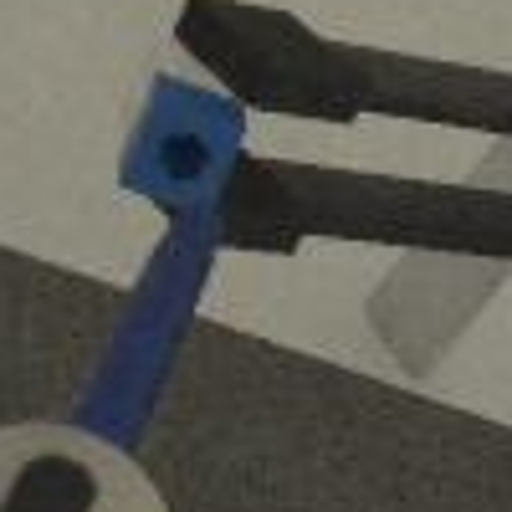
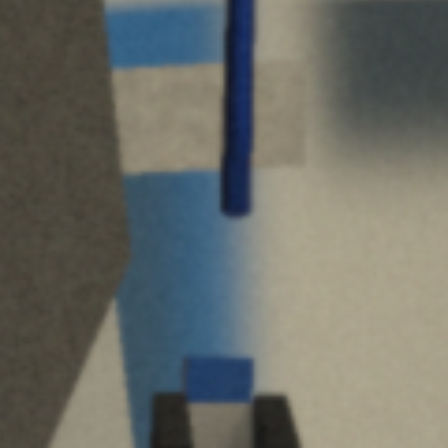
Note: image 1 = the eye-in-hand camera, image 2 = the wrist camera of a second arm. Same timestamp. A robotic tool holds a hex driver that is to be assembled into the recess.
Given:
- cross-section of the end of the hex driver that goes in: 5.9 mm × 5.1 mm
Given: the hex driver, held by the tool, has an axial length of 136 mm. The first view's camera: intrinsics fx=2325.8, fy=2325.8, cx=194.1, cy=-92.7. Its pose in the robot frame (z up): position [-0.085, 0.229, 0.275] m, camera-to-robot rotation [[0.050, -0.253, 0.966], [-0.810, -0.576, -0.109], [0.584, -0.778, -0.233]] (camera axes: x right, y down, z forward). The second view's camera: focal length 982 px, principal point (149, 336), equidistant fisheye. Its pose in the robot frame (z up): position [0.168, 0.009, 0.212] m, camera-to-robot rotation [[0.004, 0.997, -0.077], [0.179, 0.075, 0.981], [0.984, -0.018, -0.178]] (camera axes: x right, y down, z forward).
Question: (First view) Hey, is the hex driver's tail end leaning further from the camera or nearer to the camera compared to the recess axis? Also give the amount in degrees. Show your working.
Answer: Leading end at (197, 226)
50 mm back along its center line: (113, 405)
If it were straight, that would be at (212, 474)
The difference has a component of 69.0 px nearer to the camera
At about 11.41 px/mm, that's 69.0 / 11.41 = 6.0 mm
Its tail end leans asin(6.0 / 50) = 7° that way, so its leading end points further from the camera
Answer: nearer, 7°
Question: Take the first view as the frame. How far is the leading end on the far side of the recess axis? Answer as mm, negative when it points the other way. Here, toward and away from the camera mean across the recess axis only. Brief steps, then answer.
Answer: The first view: leading end at (197, 226), recess at (182, 157)
The second view: leading end at (235, 214), recess at (216, 356)
Let g be the gap along the axis, d the offset away from the first view's camera, and s the offset to the right in the first view
s ≈ 1.2 mm
In the first view it looks 6.9 mm out along the axis: 0.36 g + 0.93 d - 0.01 s = 6.9
In the second view it looks 26.1 mm out along the axis: 1.0 g - 0.01 d - 0.01 s = 26.1
Solving: g = 26.1 mm, d = -2.7 mm
Answer: -2.7
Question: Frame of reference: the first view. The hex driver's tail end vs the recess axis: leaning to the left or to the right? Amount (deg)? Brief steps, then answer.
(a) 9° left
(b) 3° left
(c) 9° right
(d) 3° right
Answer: Leading end at (197, 226)
50 mm back along its center line: (113, 405)
If it were straight, that would be at (212, 474)
The difference has a component of 95.0 px to the left
At about 12.61 px/mm, that's 95.0 / 12.61 = 7.5 mm
Its tail end leans asin(7.5 / 50) = 9° that way, so its leading end points to the right
Answer: a
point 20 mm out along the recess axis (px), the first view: (185, 228)
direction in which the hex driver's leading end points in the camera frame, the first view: [0.14, -0.15, 0.98]
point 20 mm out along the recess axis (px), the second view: (218, 246)
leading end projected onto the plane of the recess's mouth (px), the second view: (233, 357)
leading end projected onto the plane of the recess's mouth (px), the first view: (192, 133)
